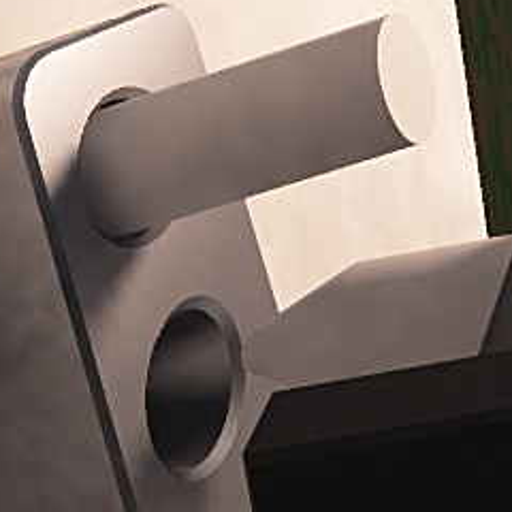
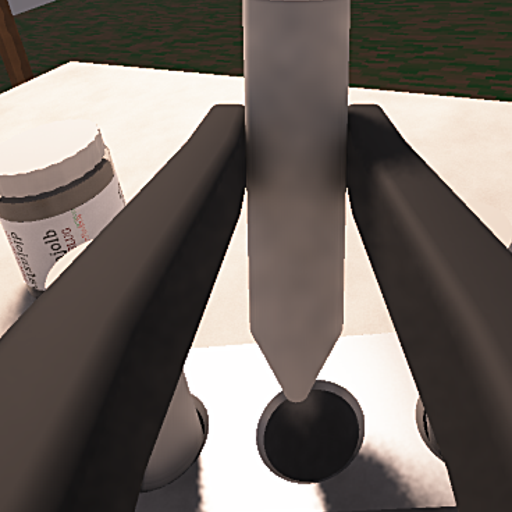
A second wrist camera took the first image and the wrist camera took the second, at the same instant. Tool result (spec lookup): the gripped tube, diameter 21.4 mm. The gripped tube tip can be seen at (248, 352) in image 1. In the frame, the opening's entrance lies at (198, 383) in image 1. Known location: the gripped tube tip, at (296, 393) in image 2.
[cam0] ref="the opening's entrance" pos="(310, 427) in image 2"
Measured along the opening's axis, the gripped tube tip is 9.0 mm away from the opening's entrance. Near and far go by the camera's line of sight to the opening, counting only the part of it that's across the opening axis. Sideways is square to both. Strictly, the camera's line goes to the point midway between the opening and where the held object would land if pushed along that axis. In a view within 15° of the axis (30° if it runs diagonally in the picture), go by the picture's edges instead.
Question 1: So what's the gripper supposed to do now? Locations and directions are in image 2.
Swing the gripped tube's tail end 11 deg left and 5 deg towards the camera, pivoting on its tip. Move the gripped tube 1 mm right and 2 mm towards the camera. Then push it straight in.
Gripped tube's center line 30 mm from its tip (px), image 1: (420, 321)
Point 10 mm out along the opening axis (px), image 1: (251, 368)
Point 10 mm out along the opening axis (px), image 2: (303, 396)
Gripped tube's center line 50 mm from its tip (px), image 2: (296, 199)
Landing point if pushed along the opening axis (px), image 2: (302, 420)
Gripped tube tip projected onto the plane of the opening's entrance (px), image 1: (201, 365)
